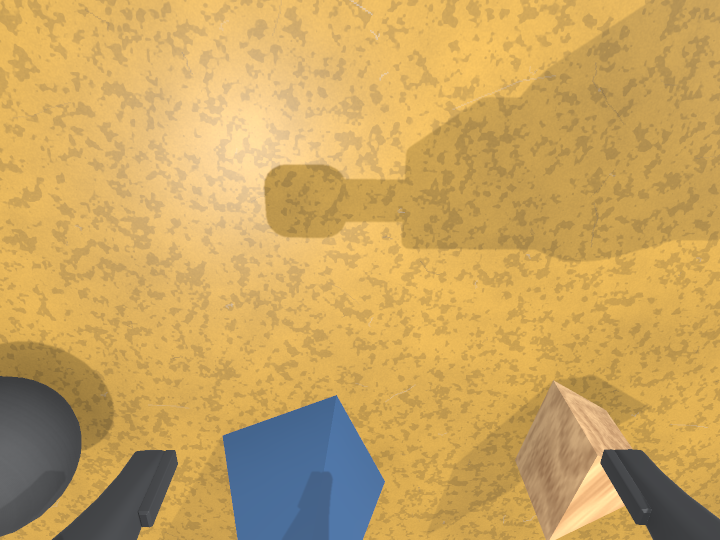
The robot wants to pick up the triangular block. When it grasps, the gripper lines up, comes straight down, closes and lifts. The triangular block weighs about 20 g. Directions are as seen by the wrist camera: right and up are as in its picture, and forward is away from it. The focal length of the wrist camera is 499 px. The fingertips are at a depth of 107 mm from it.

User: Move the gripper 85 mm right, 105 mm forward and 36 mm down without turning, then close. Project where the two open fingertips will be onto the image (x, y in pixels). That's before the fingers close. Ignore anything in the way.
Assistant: [468, 447] and [680, 447]

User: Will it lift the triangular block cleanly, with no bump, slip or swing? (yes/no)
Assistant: yes

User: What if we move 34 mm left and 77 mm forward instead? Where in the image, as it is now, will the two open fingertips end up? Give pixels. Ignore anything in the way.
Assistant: [160, 378] and [408, 378]

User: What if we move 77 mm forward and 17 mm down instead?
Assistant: [253, 424] and [501, 423]

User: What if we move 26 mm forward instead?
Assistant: [213, 419] and [554, 419]

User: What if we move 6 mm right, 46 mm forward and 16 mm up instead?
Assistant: [253, 346] and [549, 346]
